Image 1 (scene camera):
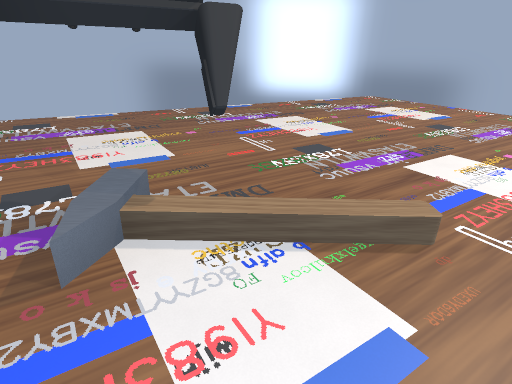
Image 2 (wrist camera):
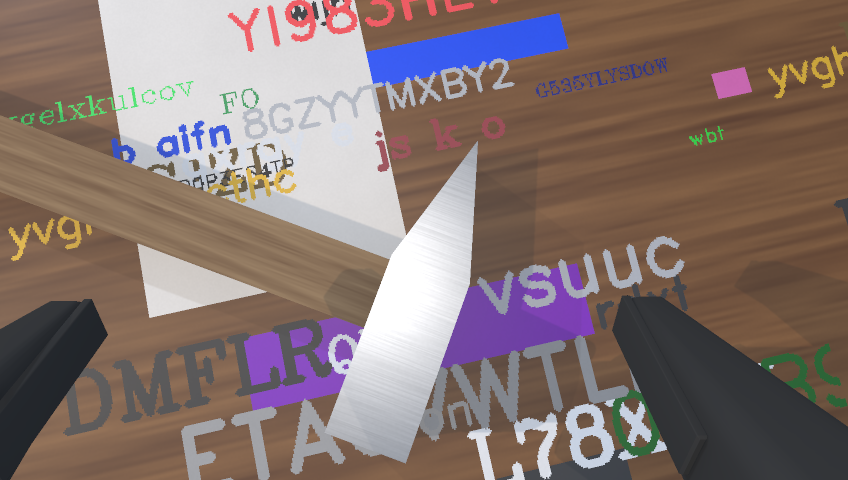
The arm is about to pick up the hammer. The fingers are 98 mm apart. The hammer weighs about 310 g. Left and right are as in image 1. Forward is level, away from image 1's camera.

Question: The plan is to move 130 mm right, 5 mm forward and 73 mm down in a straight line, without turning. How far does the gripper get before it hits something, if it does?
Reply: About 88 mm
